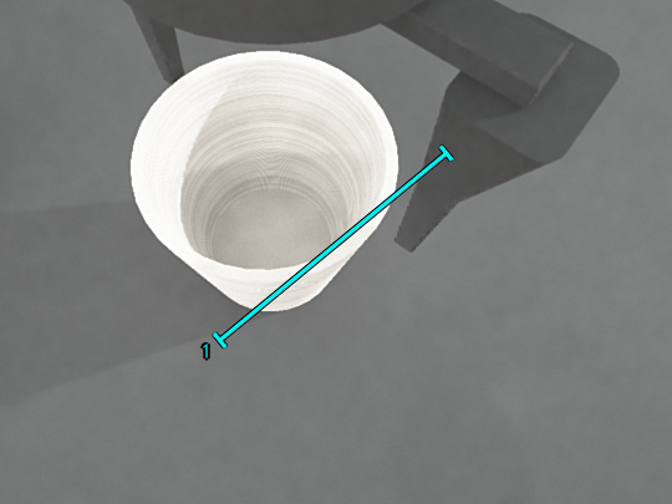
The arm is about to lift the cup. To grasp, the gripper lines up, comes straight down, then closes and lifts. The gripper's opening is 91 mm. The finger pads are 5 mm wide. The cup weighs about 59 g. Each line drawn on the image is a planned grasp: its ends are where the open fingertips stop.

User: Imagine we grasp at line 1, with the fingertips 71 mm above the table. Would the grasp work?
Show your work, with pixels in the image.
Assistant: Open fingertips: (219, 340) and (446, 153)
Way in: clear.
The fingers overlap it by 4 mm from their tips.
They meet a corner or a slope.
That's too steep for friction to hold.
Answer: No
